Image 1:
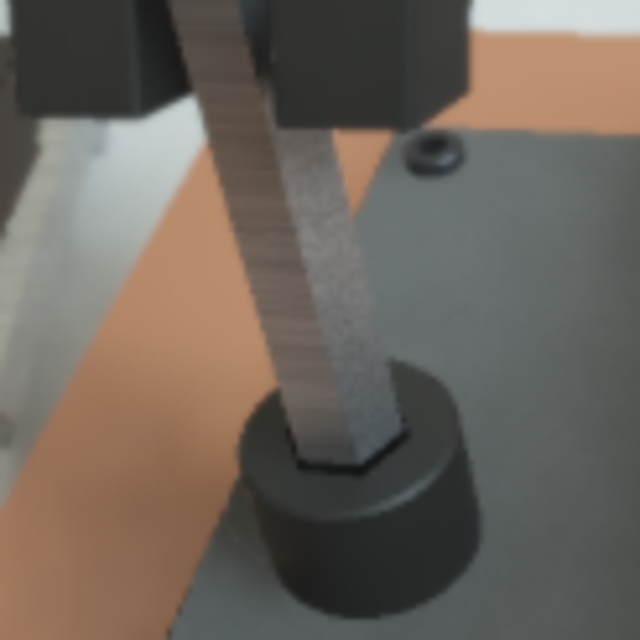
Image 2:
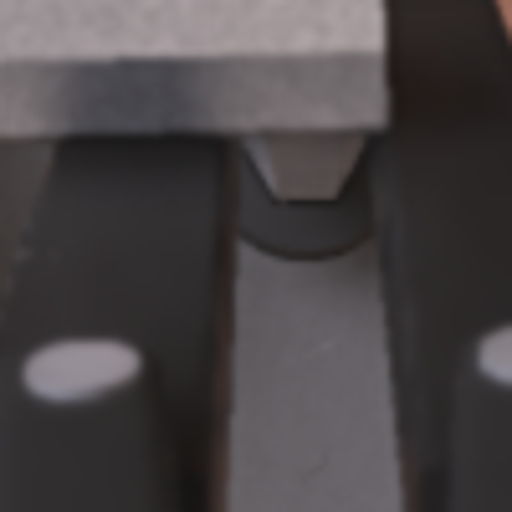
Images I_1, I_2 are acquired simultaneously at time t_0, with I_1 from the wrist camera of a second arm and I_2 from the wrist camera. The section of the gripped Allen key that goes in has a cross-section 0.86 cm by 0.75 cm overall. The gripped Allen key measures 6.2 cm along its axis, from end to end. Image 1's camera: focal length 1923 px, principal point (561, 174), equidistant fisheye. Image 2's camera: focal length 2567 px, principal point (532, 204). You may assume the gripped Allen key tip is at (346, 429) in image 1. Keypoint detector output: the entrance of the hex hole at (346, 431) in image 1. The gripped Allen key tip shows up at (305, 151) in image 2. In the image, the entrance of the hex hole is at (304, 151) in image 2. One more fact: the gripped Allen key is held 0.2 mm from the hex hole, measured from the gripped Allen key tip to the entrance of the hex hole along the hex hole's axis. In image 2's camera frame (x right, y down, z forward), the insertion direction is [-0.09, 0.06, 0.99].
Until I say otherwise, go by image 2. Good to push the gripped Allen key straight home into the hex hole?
Yes. It's lined up and straight, so guide it straight in.
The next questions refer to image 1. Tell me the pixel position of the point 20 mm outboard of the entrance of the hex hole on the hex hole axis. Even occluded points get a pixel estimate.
(288, 216)
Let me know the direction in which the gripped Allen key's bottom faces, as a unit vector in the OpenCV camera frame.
[0.11, 0.78, 0.62]
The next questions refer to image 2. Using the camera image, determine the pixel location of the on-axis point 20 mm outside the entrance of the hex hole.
(305, 127)
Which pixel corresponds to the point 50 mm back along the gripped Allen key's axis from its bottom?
(302, 78)
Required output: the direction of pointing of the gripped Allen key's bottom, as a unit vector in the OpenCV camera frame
[-0.09, 0.06, 0.99]
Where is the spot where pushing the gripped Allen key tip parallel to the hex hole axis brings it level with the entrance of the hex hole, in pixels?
(305, 152)
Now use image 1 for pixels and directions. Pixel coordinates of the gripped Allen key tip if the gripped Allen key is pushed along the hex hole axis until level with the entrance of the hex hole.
(347, 431)
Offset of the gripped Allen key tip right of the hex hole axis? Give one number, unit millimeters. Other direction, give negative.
0.0
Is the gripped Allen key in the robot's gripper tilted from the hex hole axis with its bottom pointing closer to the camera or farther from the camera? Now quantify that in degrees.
0°
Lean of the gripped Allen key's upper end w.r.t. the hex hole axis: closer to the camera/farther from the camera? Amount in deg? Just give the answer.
0°
